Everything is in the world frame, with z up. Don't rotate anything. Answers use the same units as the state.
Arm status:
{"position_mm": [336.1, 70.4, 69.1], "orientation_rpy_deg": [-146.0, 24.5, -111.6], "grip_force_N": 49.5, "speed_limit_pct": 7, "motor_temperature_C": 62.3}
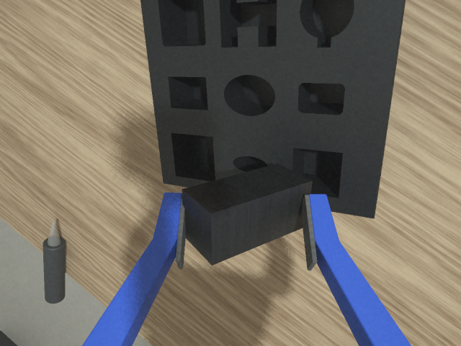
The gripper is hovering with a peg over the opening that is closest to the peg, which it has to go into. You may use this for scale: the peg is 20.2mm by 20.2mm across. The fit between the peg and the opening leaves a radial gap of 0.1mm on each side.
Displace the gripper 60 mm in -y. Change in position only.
[0.0, -60.0, 0.0]

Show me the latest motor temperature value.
62.3 C
